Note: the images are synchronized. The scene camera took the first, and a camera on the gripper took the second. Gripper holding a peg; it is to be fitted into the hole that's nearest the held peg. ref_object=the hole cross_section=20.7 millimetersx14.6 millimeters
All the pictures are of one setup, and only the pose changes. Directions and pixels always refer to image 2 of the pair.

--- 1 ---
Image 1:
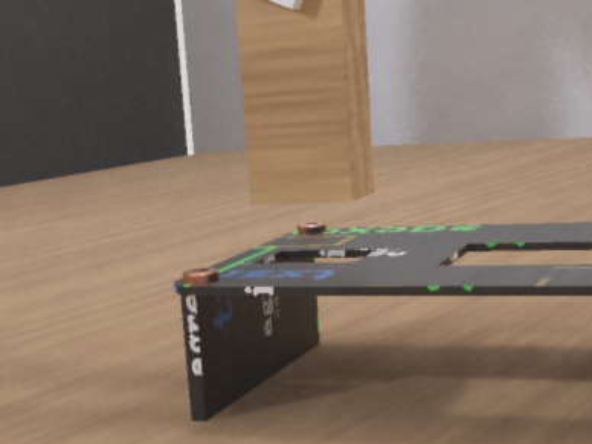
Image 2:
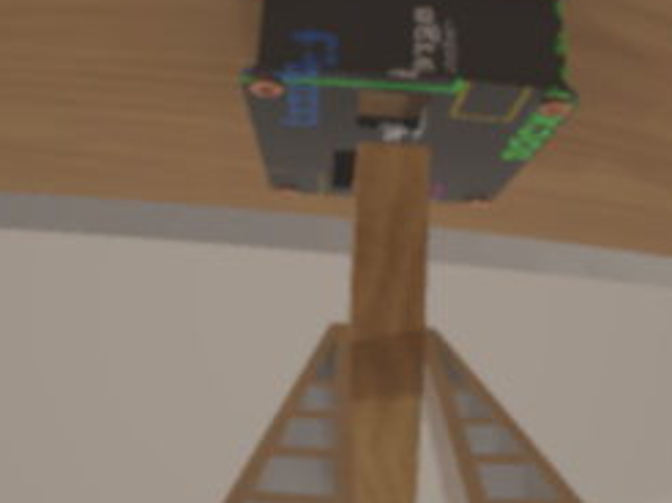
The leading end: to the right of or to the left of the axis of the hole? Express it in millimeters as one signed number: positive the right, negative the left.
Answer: 0.0
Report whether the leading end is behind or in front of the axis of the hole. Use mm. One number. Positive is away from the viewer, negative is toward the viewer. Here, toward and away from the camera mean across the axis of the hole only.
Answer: 0.0
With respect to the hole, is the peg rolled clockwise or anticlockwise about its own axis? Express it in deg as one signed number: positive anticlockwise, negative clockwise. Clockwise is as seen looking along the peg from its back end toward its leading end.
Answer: 0
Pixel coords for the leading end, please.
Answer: (389, 160)
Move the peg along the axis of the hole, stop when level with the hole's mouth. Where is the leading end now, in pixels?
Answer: (391, 112)

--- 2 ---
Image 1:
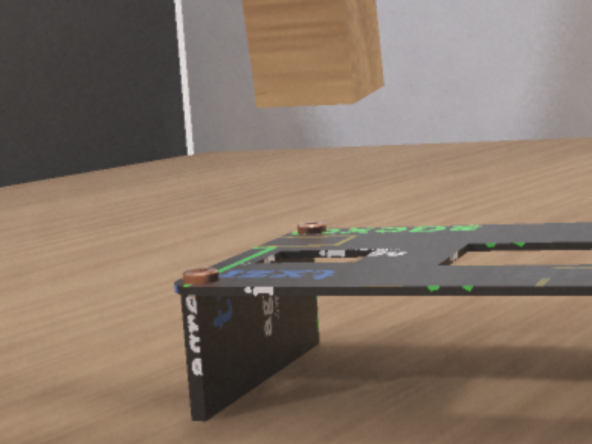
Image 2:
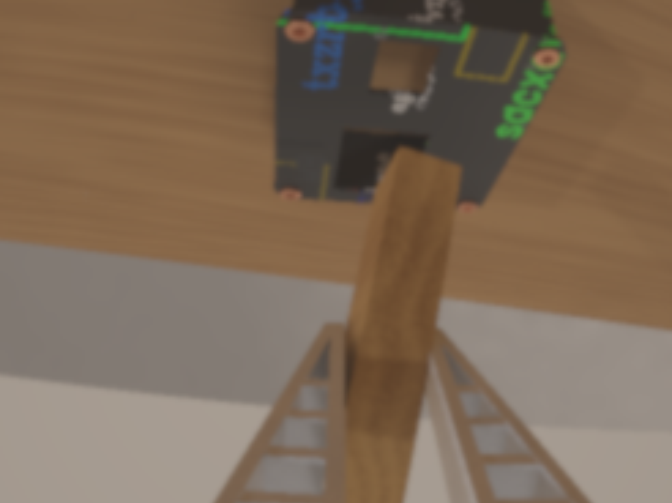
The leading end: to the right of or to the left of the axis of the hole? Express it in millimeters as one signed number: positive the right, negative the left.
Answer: +2.2
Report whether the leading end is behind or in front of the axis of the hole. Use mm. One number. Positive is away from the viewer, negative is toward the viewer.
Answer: +2.4
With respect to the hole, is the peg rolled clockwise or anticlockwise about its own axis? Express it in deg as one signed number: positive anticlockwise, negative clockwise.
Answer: -7
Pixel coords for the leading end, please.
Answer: (416, 178)
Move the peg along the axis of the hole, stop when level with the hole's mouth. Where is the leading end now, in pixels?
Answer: (412, 75)

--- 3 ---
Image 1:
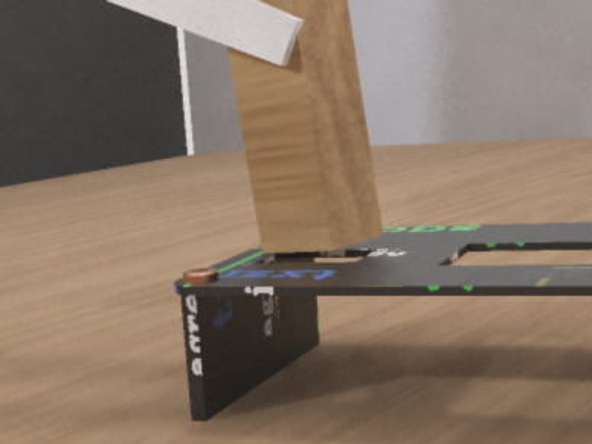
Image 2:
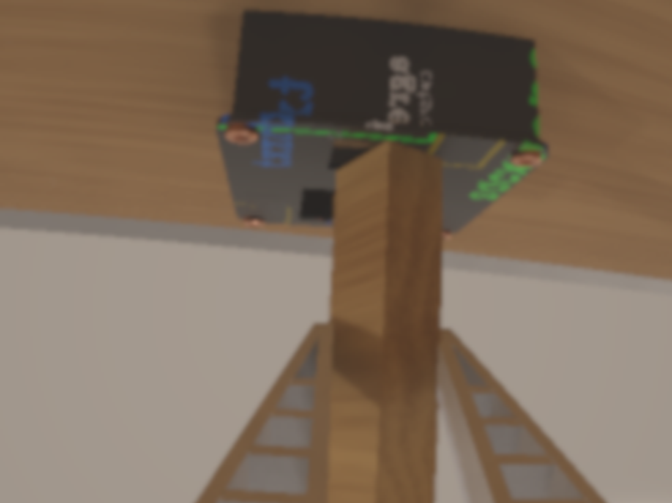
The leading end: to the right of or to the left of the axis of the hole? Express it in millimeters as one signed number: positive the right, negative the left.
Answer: +5.5
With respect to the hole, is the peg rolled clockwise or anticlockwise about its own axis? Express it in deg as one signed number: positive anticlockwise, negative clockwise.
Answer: -26
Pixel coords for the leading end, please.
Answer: (388, 165)
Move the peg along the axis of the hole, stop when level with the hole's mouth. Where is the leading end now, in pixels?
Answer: (388, 158)
